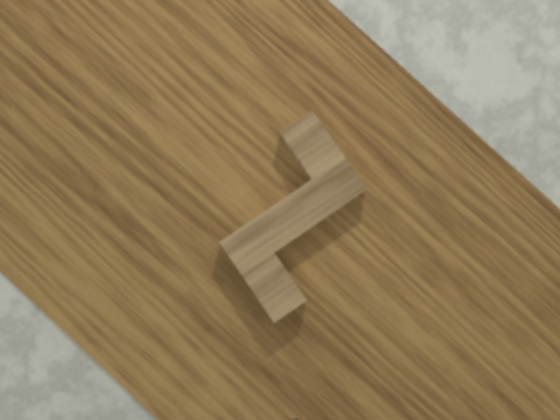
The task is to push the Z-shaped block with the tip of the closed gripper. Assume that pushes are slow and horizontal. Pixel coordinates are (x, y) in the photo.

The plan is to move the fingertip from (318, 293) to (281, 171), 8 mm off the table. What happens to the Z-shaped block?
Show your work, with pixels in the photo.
In the photo, it goes mostly up.
The center of mass is at (293, 216).
The push's line passes through the center of mass.
Pushing up, through the center of mass, slides it with almost no turn.
Answer: It slides along with almost no turn.
